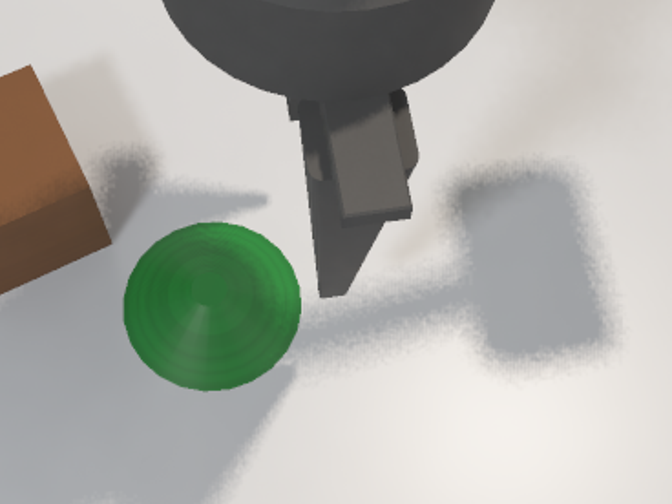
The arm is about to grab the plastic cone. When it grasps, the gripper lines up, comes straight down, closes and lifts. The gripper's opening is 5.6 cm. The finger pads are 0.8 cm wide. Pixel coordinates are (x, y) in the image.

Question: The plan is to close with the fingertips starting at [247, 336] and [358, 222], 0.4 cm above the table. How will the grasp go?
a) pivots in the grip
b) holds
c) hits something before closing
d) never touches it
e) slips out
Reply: c
